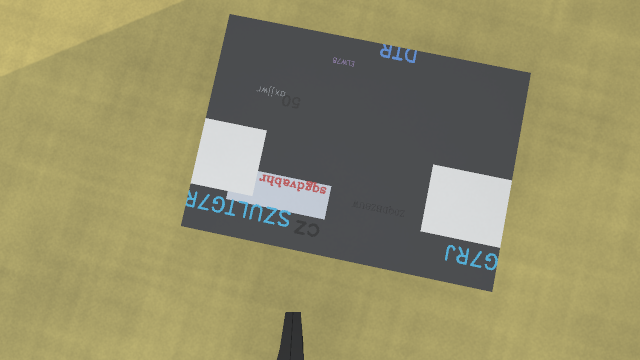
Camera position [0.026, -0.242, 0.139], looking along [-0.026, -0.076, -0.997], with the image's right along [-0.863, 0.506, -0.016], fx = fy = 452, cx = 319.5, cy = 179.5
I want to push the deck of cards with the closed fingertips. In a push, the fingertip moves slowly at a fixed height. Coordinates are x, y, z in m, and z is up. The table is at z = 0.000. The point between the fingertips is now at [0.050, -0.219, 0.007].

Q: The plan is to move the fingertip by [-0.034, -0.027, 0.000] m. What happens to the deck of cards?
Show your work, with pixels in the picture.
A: The push goes from [294, 324] to [347, 182].
In the picture, it goes mostly up.
The center of mass is at [355, 153].
The push's line passes through the center of mass.
Pushing up, through the center of mass, slides it with almost no turn.
Answer: It slides along with almost no turn.
